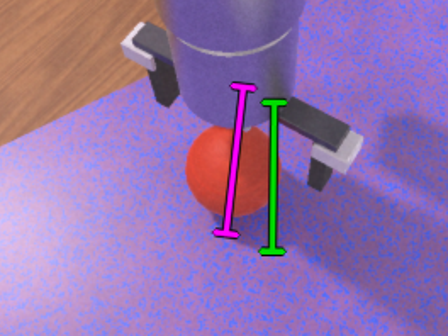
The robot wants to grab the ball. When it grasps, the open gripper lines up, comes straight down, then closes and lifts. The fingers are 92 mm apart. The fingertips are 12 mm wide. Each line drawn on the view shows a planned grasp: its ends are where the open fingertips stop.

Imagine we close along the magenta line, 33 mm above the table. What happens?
It's held firmly, and lifts cleanly.
